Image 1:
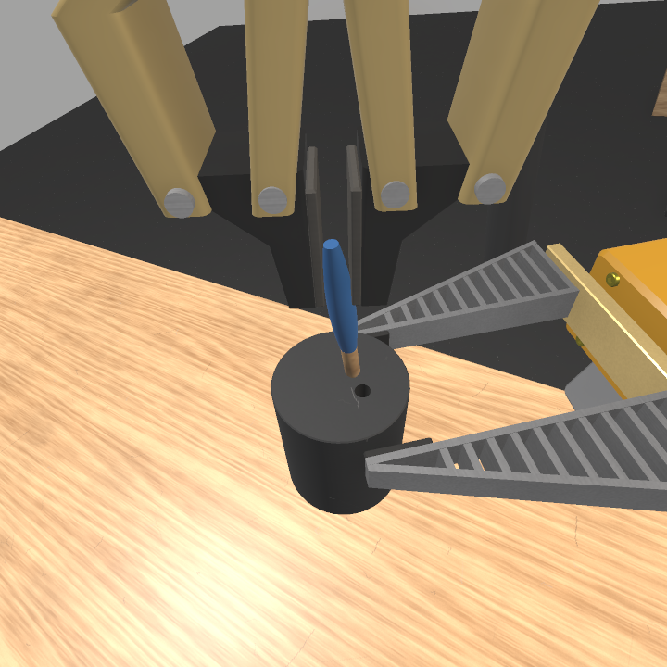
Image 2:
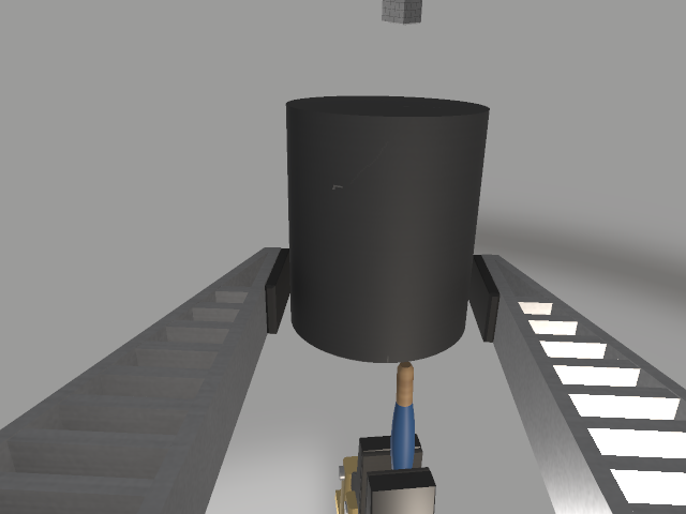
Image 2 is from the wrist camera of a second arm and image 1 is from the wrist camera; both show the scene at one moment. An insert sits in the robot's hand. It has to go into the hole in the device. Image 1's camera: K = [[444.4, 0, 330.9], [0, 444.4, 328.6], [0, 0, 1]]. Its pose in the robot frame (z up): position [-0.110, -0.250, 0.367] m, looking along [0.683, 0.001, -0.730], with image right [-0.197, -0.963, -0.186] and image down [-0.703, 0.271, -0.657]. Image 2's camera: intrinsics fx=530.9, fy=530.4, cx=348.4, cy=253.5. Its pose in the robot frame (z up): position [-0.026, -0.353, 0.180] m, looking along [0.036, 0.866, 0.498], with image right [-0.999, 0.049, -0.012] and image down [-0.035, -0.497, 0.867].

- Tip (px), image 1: (353, 373)
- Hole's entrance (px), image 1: (362, 390)
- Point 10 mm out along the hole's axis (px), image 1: (362, 369)
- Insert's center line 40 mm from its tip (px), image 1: (334, 263)
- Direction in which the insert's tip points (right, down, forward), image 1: [0.13, 0.64, 0.75]
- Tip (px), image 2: (405, 364)
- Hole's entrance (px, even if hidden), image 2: (400, 328)
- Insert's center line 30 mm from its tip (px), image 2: (402, 451)
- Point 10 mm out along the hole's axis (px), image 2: (397, 364)
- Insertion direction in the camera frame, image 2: [0.02, -0.93, -0.36]
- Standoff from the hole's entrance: 0.012 m
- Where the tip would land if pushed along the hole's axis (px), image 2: (408, 322)
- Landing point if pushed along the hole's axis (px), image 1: (353, 398)
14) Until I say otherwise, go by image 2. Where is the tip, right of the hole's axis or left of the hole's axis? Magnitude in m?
Right, 0.002 m
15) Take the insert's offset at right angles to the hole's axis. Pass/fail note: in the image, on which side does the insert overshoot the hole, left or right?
Right
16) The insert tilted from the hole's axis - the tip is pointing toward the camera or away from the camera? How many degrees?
Toward, 6.0 deg
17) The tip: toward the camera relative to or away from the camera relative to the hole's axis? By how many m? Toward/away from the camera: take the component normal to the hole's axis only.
Away, 0.004 m
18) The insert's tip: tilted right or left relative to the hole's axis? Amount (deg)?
Left, 1.5 deg
